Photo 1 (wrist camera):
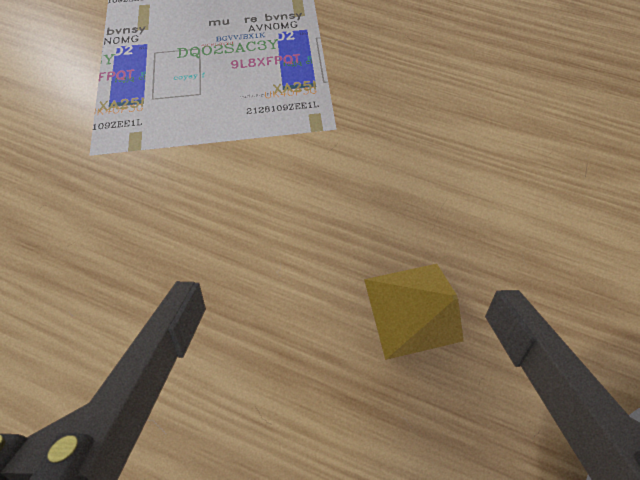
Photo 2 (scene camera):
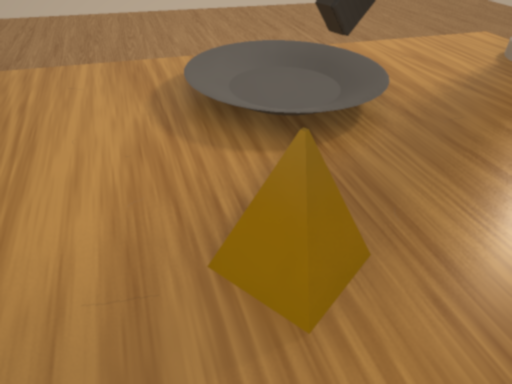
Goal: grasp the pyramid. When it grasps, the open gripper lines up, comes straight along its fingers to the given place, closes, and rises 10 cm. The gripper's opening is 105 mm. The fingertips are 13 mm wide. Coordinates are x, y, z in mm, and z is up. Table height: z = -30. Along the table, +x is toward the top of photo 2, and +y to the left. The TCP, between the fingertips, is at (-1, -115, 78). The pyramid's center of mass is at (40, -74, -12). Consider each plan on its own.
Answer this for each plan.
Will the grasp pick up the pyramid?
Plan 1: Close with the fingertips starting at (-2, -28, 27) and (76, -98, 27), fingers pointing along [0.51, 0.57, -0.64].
Yes.
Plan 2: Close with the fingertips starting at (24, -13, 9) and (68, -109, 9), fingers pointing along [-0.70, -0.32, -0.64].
No.
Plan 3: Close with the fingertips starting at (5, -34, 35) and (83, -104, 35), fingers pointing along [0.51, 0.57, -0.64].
Yes.
